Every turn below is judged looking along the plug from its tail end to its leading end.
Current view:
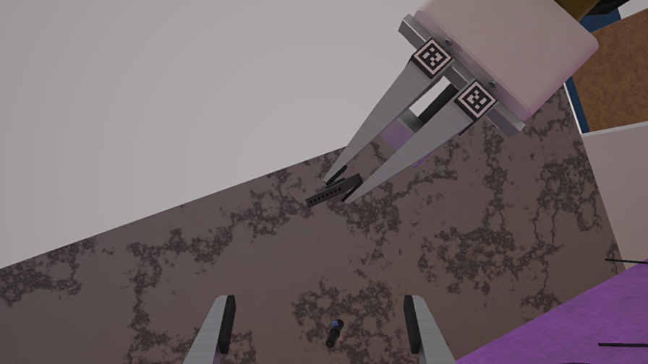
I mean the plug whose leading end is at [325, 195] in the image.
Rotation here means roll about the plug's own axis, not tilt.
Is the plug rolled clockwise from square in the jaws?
No
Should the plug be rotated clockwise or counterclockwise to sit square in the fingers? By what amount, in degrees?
20° clockwise
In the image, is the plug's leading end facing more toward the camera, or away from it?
Toward
